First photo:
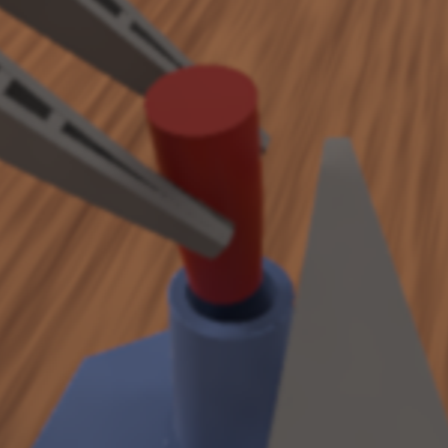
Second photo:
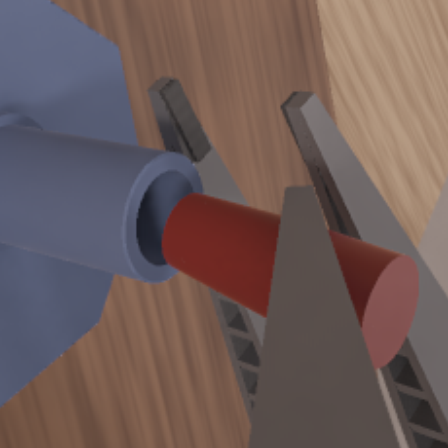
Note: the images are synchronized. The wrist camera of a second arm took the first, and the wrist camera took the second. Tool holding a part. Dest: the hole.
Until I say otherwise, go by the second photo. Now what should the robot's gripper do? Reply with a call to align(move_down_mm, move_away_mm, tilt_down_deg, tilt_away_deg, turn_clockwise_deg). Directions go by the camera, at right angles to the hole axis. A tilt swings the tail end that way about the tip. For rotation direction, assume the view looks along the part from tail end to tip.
align(-1.2, 0.0, -7, -1, 0)
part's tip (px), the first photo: [225, 274]
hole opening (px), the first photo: [231, 291]
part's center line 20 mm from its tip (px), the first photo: [213, 188]
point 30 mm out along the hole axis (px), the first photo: [232, 150]
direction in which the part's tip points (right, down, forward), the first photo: [0.08, 0.86, 0.51]
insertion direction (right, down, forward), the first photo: [-0.02, 0.90, 0.44]
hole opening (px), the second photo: [166, 217]
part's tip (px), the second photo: [187, 230]
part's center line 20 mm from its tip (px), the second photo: [288, 270]
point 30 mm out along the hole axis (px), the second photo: [323, 252]
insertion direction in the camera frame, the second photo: [-0.80, -0.03, 0.61]
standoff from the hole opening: 4.6 mm
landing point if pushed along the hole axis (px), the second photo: [165, 225]
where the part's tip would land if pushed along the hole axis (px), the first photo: [225, 294]
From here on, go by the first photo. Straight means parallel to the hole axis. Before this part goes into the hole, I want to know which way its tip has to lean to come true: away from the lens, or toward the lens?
Toward the lens
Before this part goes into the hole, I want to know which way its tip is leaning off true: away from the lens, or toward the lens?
Away from the lens
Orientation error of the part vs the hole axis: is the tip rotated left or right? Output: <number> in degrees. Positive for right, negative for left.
5
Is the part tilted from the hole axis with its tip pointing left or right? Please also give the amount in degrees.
5° right
